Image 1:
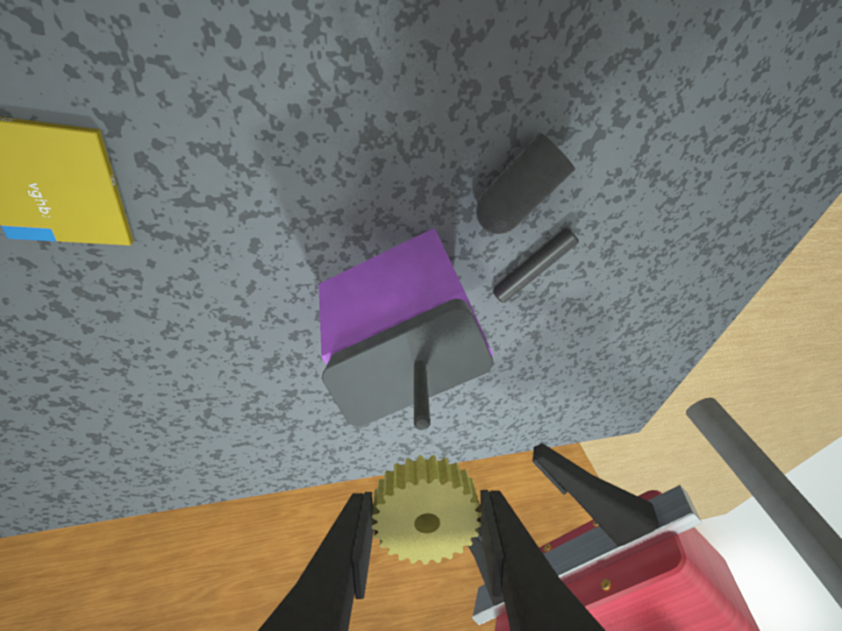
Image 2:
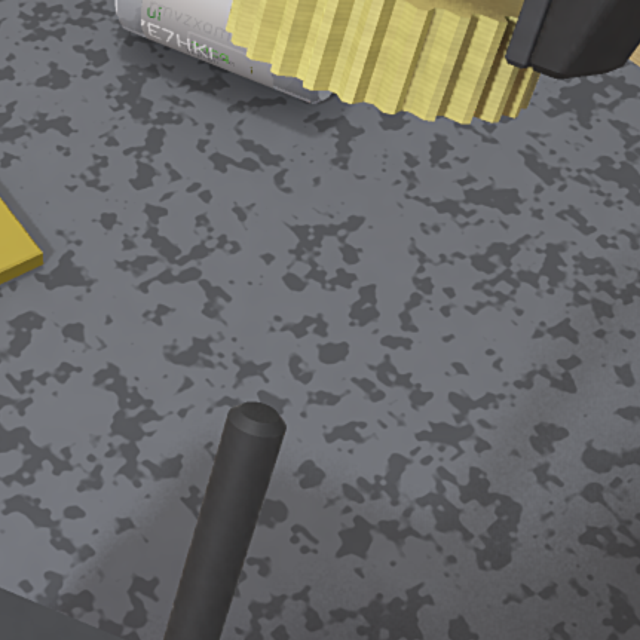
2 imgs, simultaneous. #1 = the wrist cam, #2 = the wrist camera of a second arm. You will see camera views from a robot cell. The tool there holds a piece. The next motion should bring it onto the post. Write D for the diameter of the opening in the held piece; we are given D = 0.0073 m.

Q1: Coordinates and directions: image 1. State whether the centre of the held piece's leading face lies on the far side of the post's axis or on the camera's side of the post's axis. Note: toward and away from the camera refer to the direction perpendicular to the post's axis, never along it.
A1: Camera's side
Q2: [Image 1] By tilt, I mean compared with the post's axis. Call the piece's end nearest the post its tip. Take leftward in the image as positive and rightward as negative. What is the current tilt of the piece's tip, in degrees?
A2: 2°
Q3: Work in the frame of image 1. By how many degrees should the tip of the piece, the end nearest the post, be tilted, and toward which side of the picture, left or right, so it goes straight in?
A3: 2° to the right
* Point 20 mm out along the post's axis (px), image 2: (307, 254)
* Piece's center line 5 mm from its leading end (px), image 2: (392, 10)
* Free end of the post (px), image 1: (422, 424)
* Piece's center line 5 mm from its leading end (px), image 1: (426, 510)
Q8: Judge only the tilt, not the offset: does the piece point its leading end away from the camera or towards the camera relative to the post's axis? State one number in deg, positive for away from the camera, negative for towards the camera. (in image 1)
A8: -2
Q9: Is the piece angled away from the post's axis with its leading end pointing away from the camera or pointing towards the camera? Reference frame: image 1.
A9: Towards
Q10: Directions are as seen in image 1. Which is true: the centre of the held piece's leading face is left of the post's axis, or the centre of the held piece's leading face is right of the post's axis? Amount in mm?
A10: Right, 0.1 mm
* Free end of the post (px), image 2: (259, 412)
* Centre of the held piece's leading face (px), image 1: (425, 497)
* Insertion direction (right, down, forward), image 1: [-0.02, -0.30, 0.95]
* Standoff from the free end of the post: 41.1 mm
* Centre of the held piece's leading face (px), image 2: (376, 60)
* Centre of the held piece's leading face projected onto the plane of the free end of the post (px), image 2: (269, 408)
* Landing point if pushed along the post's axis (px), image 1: (422, 420)
